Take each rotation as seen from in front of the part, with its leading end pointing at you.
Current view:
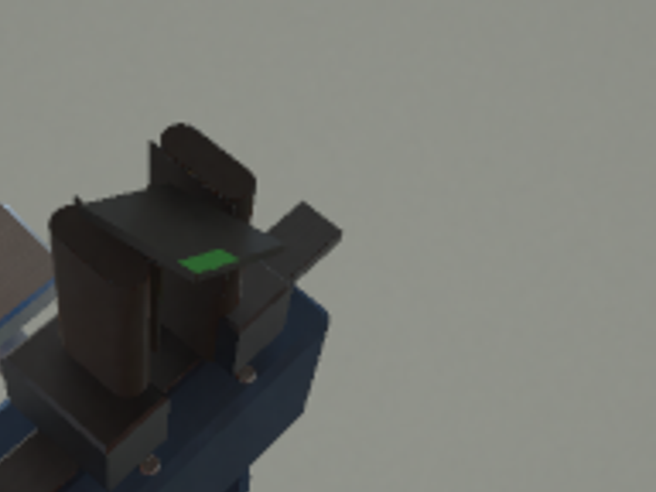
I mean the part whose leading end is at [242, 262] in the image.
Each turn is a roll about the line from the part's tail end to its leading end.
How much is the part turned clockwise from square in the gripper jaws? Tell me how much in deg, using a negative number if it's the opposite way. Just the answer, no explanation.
+25
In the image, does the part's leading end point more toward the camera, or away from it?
toward
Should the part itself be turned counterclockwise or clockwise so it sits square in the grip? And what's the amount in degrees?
25° counterclockwise
